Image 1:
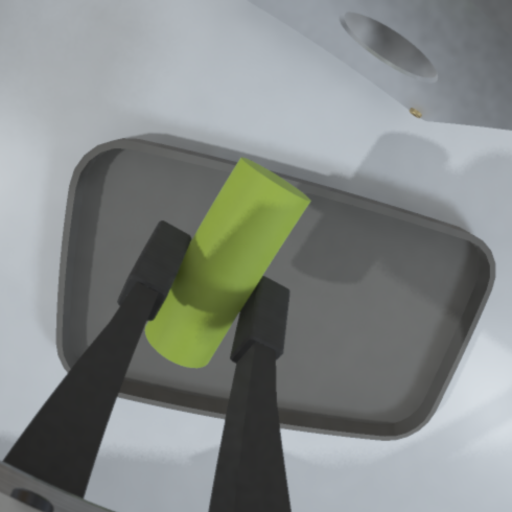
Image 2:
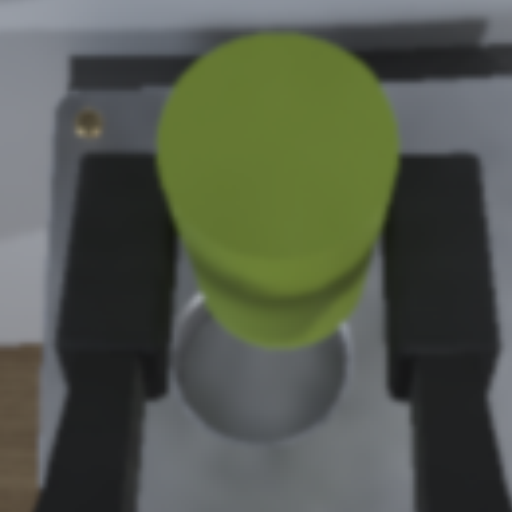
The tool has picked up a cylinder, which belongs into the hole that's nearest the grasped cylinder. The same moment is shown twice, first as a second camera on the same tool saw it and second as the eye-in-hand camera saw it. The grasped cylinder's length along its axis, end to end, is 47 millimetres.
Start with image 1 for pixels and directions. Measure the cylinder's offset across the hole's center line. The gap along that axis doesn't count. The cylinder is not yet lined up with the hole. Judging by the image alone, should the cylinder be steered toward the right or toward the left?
Toward the right

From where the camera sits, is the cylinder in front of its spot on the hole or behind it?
behind

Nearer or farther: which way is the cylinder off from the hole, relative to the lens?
Farther

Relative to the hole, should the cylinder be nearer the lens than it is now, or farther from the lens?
Nearer
